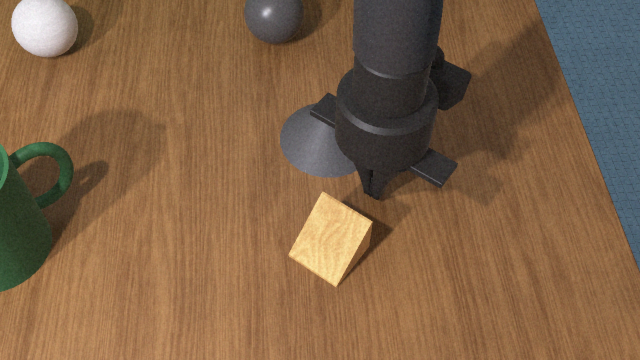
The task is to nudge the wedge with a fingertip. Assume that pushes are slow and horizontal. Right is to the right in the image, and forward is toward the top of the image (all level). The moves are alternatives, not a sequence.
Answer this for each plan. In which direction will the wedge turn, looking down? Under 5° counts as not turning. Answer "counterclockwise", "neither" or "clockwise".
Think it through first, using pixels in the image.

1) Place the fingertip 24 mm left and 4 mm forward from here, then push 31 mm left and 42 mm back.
Center of mass: (334, 237)
Path: (344, 187) to (305, 232)
Looking along the push, its line passes 22 mm right of the center of mass.
Pushing on the right turns it counterclockwise.
Answer: counterclockwise

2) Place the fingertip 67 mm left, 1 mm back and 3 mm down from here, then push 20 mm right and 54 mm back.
Center of mass: (334, 237)
Path: (291, 193) to (315, 253)
Looking along the push, its line passes 16 mm right of the center of mass.
Pushing on the right turns it counterclockwise.
Answer: counterclockwise

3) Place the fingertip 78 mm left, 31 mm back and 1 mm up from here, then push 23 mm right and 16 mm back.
Center of mass: (334, 237)
Path: (276, 223) to (305, 241)
Looking along the push, its line passes 14 mm right of the center of mass.
Pushing on the right turns it counterclockwise.
Answer: counterclockwise

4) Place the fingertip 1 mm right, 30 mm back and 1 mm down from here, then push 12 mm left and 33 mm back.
Center of mass: (334, 237)
Path: (376, 223) to (362, 260)
Looking along the push, its line passes 26 mm left of the center of mass.
Pushing on the left turns it clockwise.
Answer: clockwise

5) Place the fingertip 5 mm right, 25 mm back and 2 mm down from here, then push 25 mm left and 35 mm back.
Center of mass: (334, 237)
Path: (382, 219) to (351, 258)
Looking along the push, its line passes 19 mm left of the center of mass.
Pushing on the left turns it clockwise.
Answer: clockwise

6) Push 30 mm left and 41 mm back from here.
Center of mass: (334, 237)
Path: (374, 191) to (337, 235)
The line of the push goes through the center of mass.
That leaves almost no lever to turn it.
Answer: neither
